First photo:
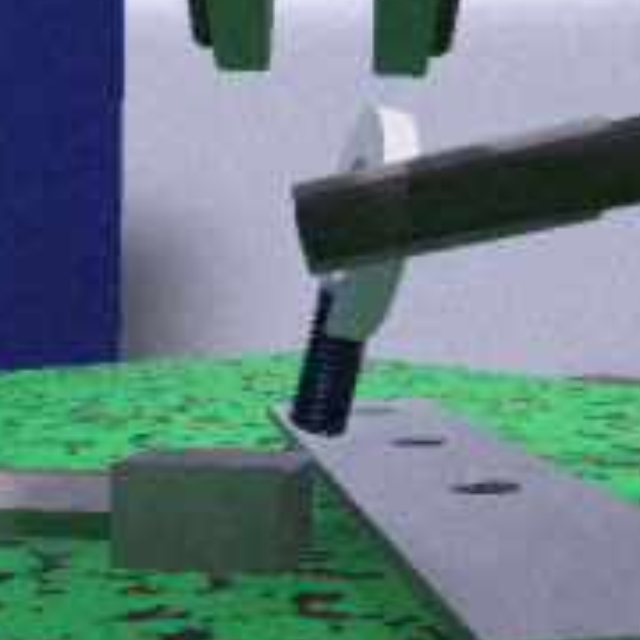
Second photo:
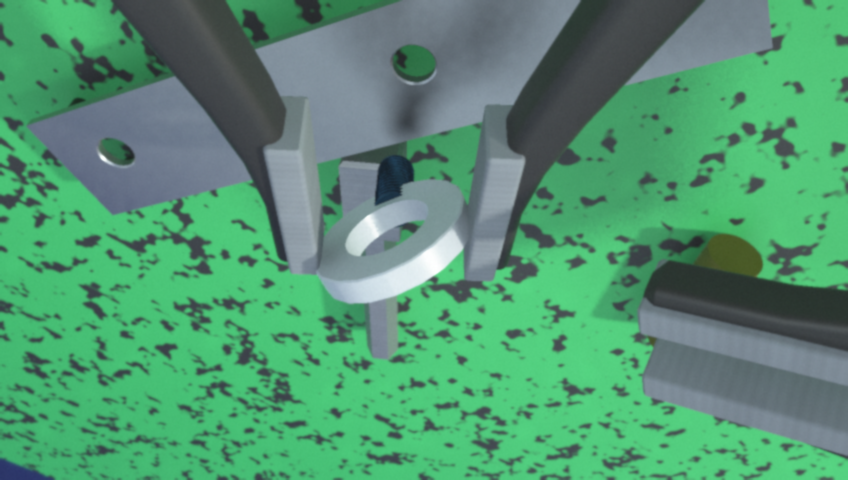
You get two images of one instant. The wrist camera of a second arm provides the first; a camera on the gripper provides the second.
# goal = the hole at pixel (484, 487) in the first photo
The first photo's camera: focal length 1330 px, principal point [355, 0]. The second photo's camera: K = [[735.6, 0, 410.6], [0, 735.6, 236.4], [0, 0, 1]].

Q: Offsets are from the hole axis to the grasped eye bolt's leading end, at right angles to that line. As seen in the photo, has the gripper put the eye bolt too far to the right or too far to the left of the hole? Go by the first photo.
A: It has put it too far to the left.

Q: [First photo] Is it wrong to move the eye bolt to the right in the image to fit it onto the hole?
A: No

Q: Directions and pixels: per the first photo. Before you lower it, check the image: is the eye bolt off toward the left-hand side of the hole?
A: Yes

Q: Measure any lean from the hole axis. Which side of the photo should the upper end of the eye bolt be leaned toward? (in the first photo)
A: The left.

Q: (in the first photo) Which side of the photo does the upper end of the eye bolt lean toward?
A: The right.

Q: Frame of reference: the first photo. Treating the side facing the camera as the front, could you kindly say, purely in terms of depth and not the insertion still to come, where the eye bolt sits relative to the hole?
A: Behind it

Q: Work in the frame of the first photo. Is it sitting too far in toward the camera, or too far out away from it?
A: Too far out away from it

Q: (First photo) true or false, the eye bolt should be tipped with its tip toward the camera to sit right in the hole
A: true

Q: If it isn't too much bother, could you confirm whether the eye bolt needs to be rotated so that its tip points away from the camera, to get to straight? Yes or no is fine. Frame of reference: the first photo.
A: No
